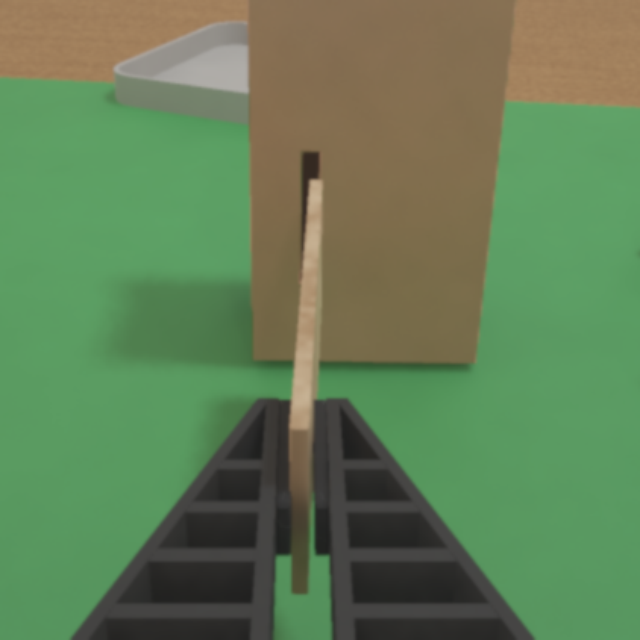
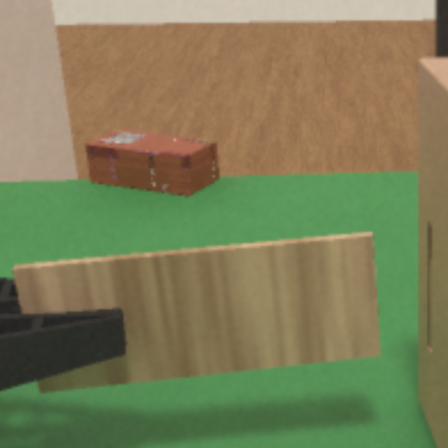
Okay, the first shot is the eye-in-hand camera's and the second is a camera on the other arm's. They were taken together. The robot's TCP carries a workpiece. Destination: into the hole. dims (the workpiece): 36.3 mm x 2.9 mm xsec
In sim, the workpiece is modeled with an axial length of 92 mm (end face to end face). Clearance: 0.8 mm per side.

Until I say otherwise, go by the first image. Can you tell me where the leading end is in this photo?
(316, 245)
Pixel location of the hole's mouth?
(309, 219)
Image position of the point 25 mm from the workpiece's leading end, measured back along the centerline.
(312, 298)
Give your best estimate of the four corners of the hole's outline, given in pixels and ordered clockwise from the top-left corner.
(302, 152), (320, 152), (317, 282), (300, 282)
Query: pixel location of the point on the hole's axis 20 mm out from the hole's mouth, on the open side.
(309, 253)
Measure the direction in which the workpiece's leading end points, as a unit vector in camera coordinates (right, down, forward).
[0.04, -0.47, 0.88]
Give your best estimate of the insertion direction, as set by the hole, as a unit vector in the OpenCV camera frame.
[0.01, -0.44, 0.90]
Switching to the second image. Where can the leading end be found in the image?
(376, 295)
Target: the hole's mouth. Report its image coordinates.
(429, 287)
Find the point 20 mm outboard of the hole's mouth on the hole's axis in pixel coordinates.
(357, 293)
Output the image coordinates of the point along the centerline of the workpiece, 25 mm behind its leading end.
(285, 304)
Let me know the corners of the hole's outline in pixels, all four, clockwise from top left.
(427, 221), (431, 227), (430, 351), (427, 344)
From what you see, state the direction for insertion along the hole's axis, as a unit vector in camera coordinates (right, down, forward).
[0.98, -0.08, 0.18]
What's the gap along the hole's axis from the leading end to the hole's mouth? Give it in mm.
15.0 mm
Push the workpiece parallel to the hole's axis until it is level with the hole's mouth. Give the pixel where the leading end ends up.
(430, 290)
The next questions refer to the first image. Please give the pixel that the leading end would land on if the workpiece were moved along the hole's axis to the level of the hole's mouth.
(315, 220)
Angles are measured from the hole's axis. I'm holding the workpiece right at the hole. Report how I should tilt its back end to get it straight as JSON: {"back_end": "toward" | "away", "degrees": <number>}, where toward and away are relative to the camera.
{"back_end": "toward", "degrees": 2}
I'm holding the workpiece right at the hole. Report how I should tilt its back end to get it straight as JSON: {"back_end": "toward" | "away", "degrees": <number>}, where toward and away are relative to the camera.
{"back_end": "toward", "degrees": 2}
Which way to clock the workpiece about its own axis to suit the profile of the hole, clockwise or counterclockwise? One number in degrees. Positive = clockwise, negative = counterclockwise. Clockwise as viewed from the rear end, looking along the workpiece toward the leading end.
+1
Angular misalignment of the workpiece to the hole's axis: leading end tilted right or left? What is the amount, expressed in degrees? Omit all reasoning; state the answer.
2° right
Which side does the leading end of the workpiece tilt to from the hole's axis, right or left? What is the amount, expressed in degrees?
2° right
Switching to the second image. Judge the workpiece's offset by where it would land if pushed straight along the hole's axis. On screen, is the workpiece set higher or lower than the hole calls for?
lower
